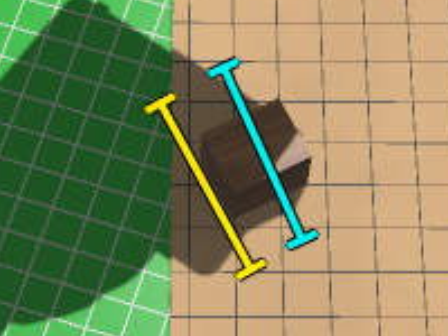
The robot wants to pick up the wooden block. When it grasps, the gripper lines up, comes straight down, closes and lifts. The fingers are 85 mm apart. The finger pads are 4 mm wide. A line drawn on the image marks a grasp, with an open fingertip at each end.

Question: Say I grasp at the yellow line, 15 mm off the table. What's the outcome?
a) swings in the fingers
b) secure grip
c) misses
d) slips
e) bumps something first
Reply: c
